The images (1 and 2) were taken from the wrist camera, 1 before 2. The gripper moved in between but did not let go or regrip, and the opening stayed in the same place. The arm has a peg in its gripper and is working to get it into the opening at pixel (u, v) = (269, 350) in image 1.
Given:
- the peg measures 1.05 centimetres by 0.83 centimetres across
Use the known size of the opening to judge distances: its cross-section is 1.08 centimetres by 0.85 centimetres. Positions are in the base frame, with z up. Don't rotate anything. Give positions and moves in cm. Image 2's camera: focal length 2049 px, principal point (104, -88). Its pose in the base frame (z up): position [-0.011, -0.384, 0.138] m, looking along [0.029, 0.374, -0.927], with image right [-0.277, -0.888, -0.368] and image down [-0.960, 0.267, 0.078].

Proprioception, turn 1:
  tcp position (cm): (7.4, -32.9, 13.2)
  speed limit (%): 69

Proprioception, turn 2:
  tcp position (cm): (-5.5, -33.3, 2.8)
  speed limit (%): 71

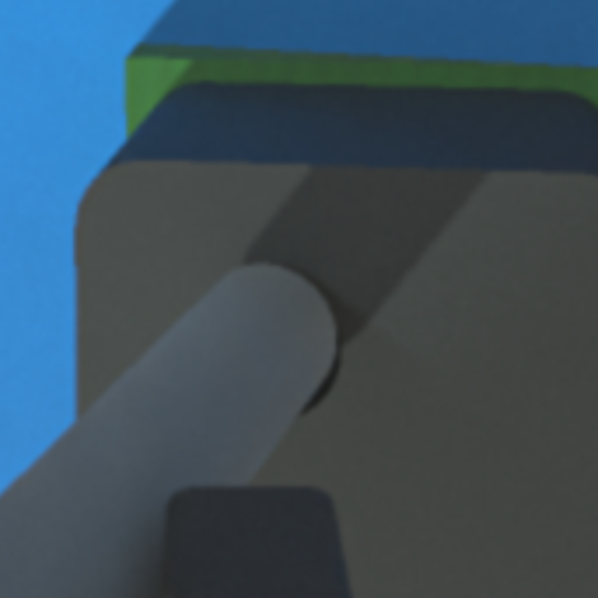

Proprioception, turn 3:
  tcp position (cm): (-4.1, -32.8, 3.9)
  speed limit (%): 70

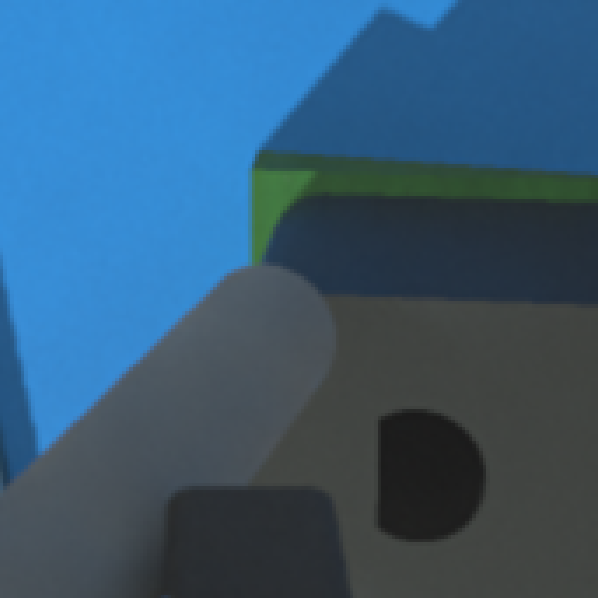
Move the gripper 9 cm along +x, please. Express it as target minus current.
(9.0, 0.0, 0.0)
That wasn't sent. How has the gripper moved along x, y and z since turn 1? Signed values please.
(-11.5, 0.1, -9.3)
